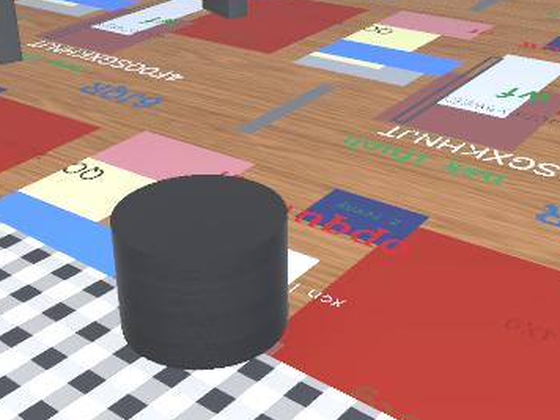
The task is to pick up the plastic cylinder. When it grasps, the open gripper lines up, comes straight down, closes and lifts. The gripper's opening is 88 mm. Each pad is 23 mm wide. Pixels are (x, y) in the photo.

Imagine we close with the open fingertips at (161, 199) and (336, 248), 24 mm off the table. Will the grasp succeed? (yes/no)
no
